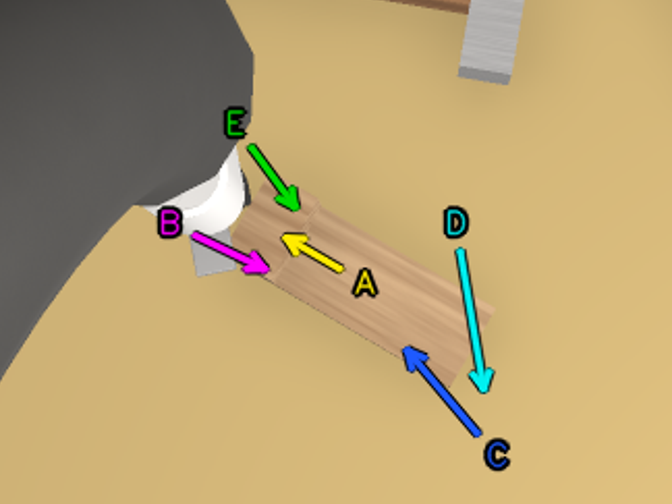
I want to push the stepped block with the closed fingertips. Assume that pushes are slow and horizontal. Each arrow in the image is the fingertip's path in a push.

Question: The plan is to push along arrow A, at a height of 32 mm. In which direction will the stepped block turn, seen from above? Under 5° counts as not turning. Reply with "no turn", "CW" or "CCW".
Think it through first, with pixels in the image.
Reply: The push goes from (340, 269) to (286, 237).
In the image, it goes mostly left.
The center of mass is at (338, 269).
The push's line passes through the center of mass.
Pushing left, through the center of mass, slides it with almost no turn.
Answer: no turn
